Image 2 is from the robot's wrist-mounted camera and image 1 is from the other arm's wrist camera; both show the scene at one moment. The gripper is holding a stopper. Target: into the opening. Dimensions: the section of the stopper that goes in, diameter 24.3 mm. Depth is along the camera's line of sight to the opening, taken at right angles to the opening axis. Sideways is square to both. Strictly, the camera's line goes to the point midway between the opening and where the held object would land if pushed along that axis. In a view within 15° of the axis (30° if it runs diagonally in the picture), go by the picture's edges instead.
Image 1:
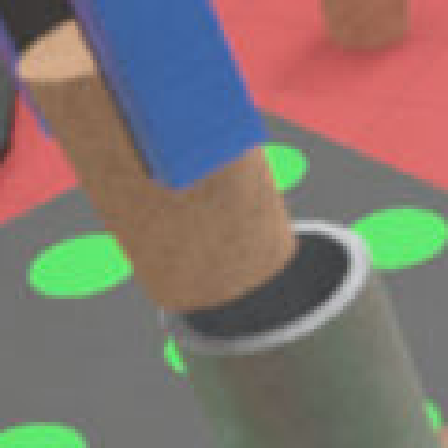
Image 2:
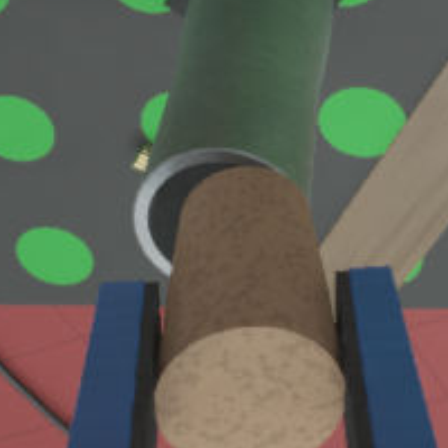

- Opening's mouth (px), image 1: (265, 283)
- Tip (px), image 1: (222, 267)
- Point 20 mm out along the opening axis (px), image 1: (216, 164)
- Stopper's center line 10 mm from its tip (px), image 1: (194, 206)
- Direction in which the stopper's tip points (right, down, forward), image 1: [0.26, 0.83, 0.50]
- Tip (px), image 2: (245, 220)
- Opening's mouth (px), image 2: (219, 223)
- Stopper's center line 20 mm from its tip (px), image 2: (248, 310)
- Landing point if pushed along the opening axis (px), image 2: (247, 209)
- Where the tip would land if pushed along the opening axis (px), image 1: (229, 283)

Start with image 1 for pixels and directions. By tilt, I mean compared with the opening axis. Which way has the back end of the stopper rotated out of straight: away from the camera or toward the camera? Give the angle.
Away from the camera, 7°

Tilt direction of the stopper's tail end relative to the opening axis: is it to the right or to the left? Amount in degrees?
2 deg left

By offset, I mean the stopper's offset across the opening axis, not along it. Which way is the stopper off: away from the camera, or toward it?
away

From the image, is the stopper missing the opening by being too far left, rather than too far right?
Yes

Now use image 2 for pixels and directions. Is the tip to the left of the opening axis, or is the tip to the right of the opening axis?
Right
